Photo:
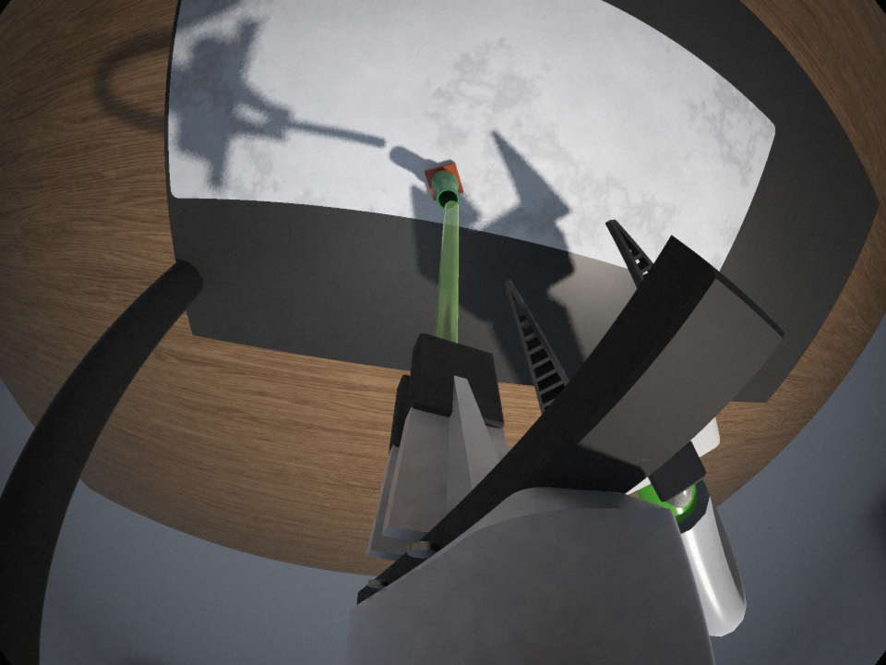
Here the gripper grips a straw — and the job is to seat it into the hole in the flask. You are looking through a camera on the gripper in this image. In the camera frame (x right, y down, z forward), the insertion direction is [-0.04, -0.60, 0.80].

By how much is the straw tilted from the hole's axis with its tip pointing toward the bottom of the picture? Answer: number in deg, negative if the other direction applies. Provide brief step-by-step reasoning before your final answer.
Tip at [451, 207]
50 mm back along its center line: [449, 252]
If it were straight, that would be at [458, 238]
The difference has a component of 14.9 px toward the bottom of the picture
At about 2.06 px/mm, that's 14.9 / 2.06 = 7.2 mm
Its tail end leans asin(7.2 / 50) = 8° that way, so its tip points toward the top of the picture
Answer: -8
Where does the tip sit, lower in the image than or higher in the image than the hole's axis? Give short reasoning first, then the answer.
Tip at [451, 207], hole at [447, 199]
Gap along the axis ≈ 23.9 mm
Pushed straight in, it lands at [449, 196]
Its miss has a component of 2.7 px toward the top of the picture
Scale that way ≈ 1.48 px/mm
Offset = 2.7 / 1.48 = 1.8 mm
Answer: Higher
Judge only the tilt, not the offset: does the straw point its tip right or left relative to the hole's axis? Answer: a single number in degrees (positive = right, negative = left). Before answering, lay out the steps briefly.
Tip at [451, 207]
50 mm back along its center line: [449, 252]
If it were straight, that would be at [458, 238]
The difference has a component of 8.7 px left
At about 2.24 px/mm, that's 8.7 / 2.24 = 3.9 mm
Its tail end leans asin(3.9 / 50) = 4° that way, so its tip points right
Answer: +4
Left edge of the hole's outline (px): [438, 199]
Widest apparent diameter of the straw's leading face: 14 px
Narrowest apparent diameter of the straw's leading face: 12 px
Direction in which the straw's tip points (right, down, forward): [0.04, -0.71, 0.70]
